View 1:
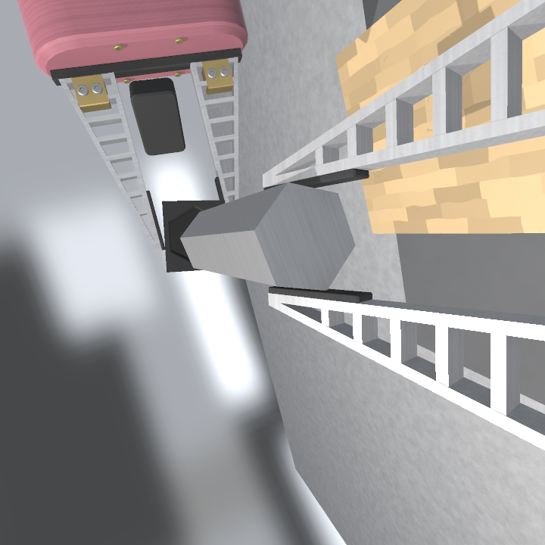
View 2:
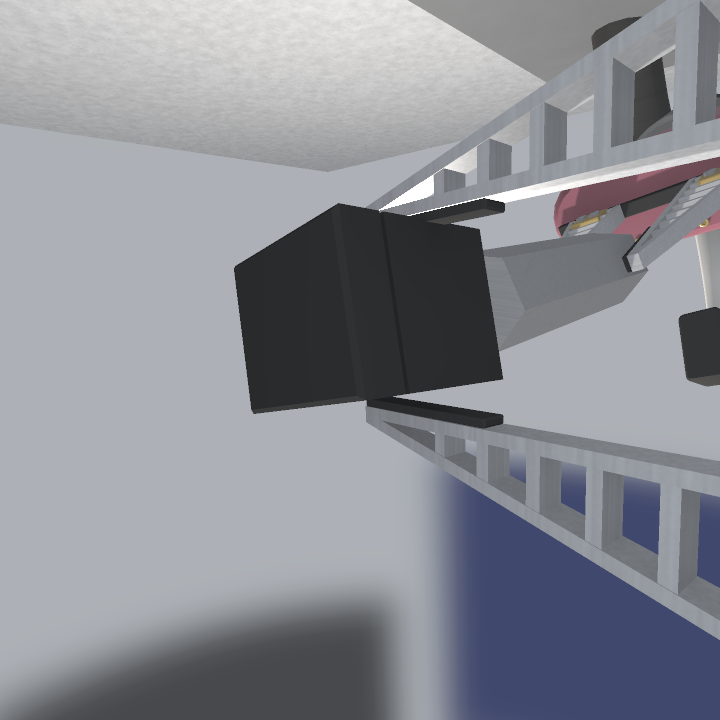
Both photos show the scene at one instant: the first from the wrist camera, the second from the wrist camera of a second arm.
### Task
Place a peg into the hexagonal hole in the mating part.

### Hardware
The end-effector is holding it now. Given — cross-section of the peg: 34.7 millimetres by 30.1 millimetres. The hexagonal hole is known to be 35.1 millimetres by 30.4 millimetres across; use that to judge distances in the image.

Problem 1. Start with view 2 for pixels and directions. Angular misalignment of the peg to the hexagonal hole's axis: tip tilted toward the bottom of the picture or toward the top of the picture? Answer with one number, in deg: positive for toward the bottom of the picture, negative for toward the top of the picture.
10
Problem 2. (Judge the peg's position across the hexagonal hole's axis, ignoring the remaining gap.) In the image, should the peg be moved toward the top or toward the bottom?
Bottom
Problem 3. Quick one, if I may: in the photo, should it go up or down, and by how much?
Down, 5 mm
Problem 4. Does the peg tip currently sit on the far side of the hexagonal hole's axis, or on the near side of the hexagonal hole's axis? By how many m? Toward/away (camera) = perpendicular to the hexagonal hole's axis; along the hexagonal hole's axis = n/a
Far side, 0.005 m
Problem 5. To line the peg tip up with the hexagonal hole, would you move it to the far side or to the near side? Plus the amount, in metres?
Near side, 0.005 m
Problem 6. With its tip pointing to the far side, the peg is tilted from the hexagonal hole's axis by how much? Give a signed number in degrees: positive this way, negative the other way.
-1
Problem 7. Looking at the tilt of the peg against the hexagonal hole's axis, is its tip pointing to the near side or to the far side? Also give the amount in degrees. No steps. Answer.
Near side, 1°
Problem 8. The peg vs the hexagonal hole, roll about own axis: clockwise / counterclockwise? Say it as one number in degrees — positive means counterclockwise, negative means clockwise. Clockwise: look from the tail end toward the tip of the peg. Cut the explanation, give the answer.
20
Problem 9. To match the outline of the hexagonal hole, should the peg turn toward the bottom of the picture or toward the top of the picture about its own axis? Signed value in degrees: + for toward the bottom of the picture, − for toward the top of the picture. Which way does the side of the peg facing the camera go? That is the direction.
-20
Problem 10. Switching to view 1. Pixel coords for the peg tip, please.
(211,242)
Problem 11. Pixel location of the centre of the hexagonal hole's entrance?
(196,235)
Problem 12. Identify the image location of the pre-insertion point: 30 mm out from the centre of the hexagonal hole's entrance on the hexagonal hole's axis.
(199,235)
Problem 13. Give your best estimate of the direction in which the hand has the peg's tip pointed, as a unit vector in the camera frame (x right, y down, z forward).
[-0.42, -0.06, 0.91]
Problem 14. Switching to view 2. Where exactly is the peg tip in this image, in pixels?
(475,303)
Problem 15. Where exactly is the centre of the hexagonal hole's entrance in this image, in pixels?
(426,320)
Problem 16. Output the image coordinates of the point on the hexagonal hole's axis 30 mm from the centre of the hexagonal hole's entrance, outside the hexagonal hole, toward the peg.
(489,319)
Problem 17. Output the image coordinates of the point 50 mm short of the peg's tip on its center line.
(550,282)
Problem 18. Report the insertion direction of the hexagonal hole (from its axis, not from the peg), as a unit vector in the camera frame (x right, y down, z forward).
[-0.75, 0.06, -0.66]
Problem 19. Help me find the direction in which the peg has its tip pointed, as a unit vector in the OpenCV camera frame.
[-0.73, 0.23, -0.65]
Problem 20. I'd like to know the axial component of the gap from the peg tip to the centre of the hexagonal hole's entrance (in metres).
0.030 m
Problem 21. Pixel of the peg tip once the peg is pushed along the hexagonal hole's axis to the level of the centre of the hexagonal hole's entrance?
(413,301)
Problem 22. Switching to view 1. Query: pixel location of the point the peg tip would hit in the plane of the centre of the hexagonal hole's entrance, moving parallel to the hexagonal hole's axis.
(206,241)
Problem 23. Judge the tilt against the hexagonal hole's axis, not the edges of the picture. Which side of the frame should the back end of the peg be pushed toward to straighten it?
Left
